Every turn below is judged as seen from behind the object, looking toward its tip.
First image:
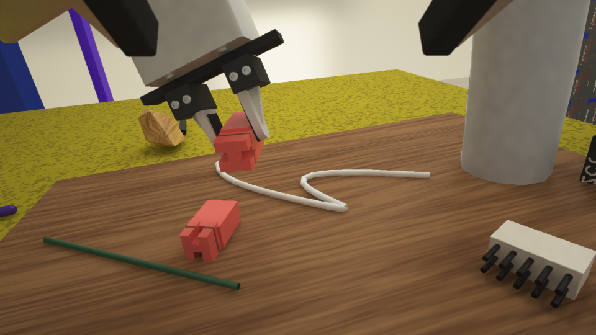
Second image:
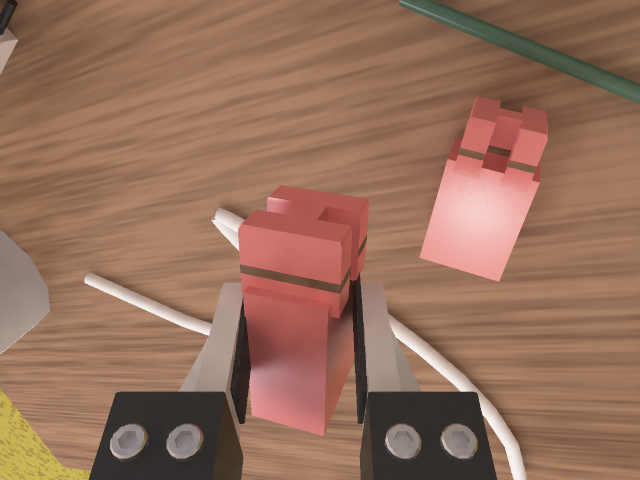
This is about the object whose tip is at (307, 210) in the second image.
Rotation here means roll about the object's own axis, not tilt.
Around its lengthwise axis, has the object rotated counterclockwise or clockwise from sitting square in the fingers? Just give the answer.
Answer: counterclockwise

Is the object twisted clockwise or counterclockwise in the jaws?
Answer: counterclockwise
